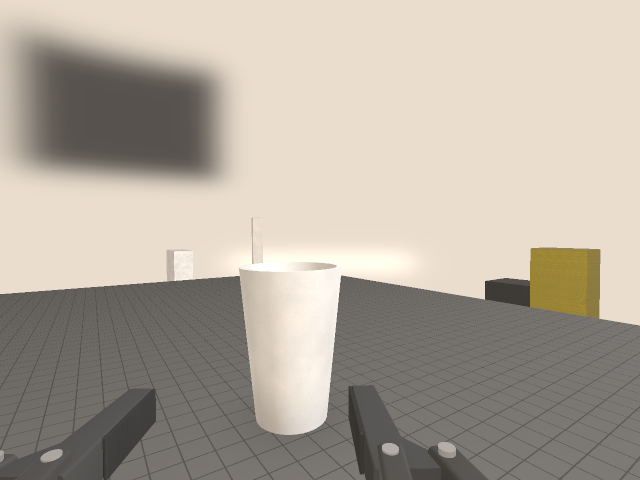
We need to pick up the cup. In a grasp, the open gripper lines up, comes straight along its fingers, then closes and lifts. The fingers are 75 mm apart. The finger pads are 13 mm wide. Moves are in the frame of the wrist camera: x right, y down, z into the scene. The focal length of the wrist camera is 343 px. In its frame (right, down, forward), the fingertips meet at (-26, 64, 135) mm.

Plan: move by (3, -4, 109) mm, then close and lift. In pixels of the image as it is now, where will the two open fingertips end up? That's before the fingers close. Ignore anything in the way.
(234, 325) and (340, 324)

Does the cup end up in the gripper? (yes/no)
yes

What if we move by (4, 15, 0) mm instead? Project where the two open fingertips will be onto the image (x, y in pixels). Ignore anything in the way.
(166, 442) and (358, 438)

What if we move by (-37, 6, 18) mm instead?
(90, 398) and (261, 395)

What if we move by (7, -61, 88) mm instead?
(232, 245) and (347, 244)

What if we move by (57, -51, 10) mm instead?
(304, 271) and (480, 270)

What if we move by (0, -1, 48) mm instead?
(199, 358) and (340, 356)

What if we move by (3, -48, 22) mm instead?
(185, 274) and (350, 273)
